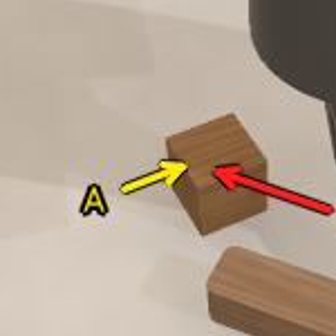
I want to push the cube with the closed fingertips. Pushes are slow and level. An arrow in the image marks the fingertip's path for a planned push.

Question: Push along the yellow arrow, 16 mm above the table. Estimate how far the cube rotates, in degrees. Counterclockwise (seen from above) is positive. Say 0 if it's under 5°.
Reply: -16
